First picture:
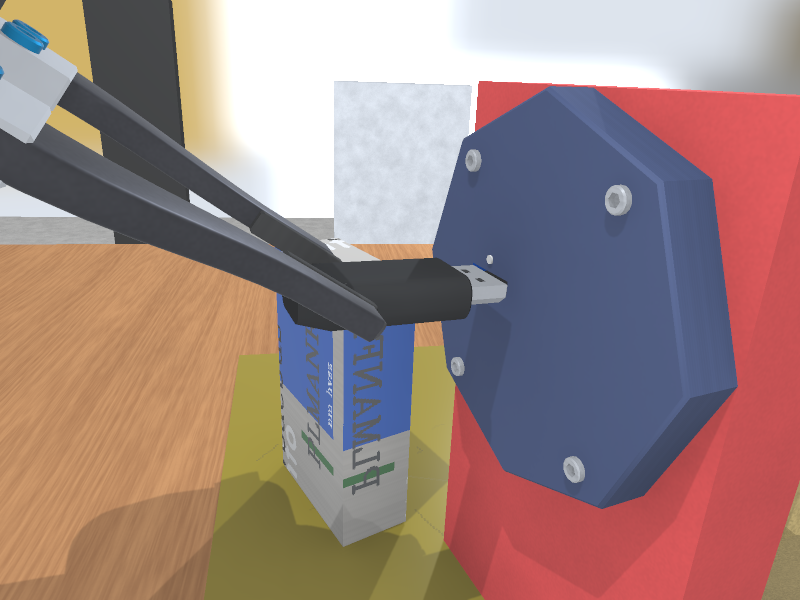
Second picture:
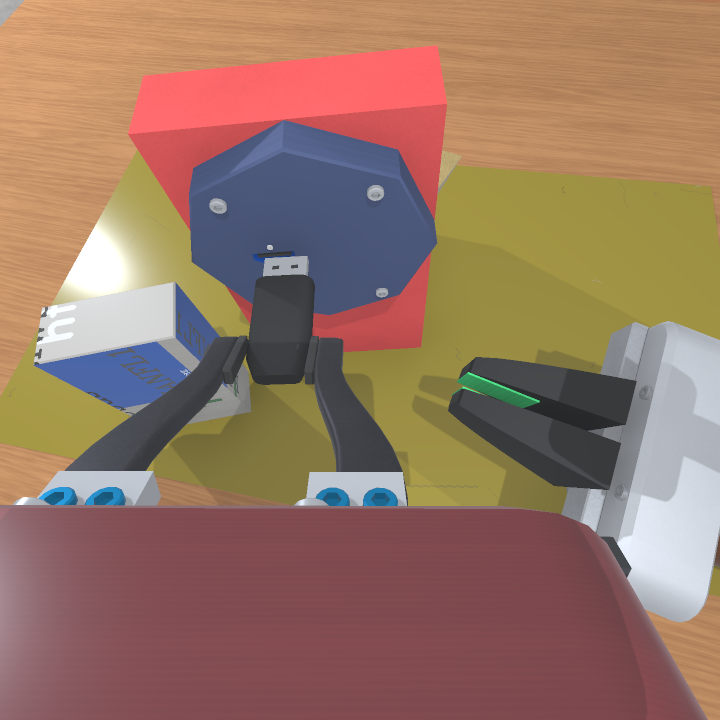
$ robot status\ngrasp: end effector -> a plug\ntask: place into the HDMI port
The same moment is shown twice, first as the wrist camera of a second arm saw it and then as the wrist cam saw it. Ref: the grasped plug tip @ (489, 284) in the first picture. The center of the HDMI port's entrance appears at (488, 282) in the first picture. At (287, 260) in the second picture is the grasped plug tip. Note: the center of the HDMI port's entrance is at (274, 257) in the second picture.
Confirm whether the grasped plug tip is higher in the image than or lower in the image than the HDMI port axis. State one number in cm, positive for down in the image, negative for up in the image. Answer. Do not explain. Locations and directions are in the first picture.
0.05
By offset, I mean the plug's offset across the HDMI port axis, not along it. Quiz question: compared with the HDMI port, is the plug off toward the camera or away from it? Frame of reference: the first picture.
Toward it
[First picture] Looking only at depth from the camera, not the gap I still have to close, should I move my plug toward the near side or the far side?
Toward the far side.
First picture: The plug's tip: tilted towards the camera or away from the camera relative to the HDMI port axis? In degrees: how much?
towards, 1°
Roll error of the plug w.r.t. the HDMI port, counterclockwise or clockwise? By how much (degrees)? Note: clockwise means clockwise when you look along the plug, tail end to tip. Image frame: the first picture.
0°
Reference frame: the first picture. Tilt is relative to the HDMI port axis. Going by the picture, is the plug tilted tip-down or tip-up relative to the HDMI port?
tip-down
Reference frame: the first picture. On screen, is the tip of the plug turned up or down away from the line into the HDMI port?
down
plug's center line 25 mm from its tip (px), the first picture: (379, 292)
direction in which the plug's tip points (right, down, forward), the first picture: [0.92, -0.07, 0.38]
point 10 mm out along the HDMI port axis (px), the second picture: (272, 282)
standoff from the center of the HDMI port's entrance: 0.31 cm
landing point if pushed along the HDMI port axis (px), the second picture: (288, 253)
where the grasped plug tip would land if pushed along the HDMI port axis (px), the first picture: (501, 283)
